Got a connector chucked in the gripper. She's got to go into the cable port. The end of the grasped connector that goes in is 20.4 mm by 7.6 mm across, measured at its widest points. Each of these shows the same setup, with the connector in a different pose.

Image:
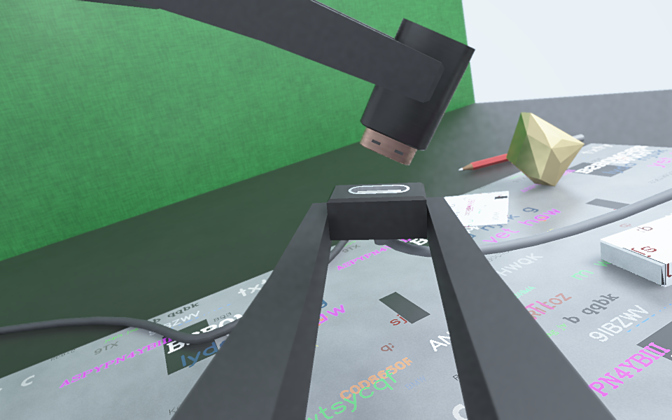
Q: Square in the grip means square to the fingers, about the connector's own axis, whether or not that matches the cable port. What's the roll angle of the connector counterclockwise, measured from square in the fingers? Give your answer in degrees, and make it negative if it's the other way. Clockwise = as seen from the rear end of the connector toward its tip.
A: 0

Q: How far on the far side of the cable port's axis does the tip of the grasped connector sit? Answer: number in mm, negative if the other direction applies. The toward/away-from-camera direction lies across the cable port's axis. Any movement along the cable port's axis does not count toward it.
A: 2

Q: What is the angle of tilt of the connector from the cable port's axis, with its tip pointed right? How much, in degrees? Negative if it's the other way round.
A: -26

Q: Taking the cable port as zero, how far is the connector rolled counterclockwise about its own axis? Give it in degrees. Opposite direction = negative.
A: -3
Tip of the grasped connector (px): (384, 153)

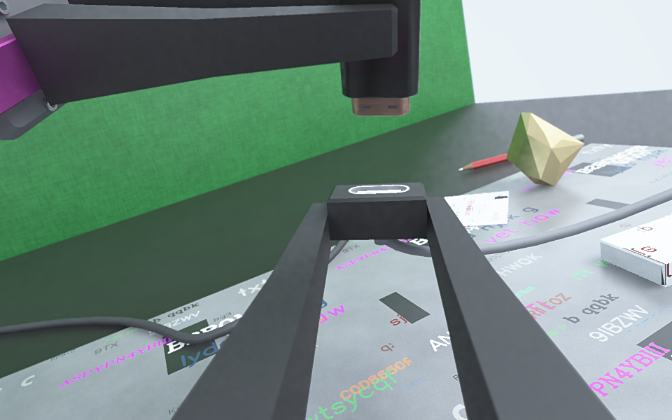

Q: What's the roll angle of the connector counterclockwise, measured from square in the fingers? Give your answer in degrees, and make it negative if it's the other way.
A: -4

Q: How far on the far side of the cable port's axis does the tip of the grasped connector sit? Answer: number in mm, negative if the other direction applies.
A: 0

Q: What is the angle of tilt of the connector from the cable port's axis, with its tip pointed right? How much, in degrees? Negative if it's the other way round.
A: -1

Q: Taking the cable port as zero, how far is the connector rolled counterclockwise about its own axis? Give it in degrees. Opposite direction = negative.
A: -4
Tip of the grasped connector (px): (380, 111)

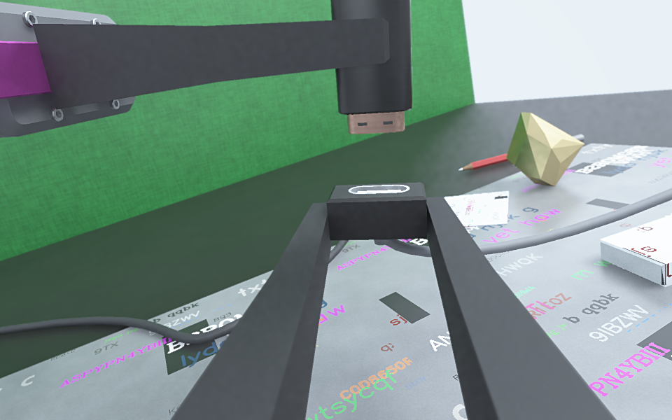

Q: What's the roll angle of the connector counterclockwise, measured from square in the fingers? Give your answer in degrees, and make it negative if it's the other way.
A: 0

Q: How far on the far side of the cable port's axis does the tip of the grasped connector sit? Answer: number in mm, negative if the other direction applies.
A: 0

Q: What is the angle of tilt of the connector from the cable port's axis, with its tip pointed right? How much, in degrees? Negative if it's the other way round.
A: 0

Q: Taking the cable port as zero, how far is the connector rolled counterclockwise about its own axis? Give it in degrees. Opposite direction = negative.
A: 0
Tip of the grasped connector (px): (376, 131)

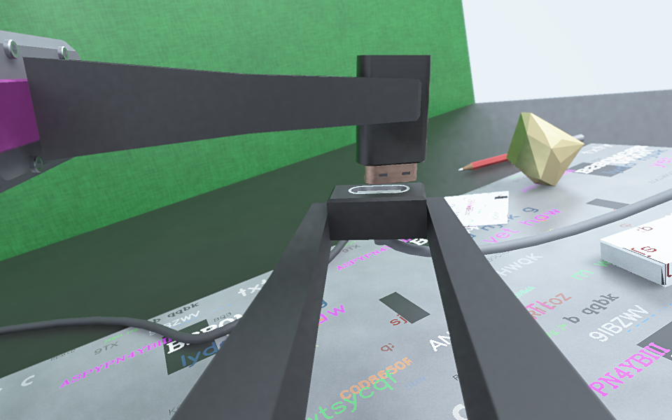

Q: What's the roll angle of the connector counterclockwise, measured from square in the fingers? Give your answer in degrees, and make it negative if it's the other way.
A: 6

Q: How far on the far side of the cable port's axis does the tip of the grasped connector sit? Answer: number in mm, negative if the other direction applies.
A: 0

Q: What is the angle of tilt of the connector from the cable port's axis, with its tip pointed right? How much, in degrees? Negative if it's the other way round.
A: -4

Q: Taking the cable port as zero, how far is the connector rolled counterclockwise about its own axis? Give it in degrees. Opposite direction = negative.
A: 24
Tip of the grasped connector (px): (390, 180)

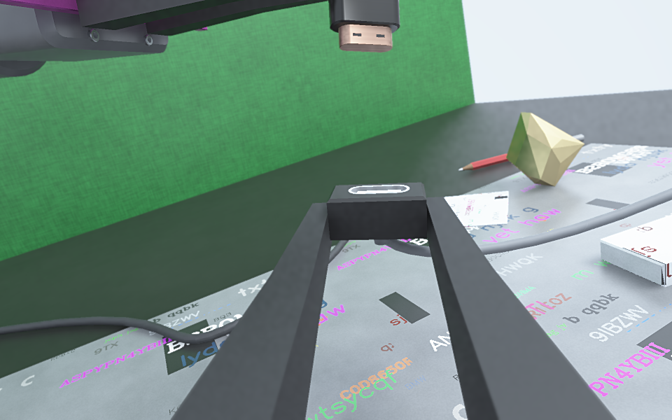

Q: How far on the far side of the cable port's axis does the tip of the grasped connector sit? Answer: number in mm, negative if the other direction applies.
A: 14

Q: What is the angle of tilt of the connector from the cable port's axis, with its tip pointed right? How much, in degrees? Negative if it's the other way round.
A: 0

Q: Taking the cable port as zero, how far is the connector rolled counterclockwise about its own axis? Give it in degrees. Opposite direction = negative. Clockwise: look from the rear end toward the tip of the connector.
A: 23
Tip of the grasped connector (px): (366, 48)
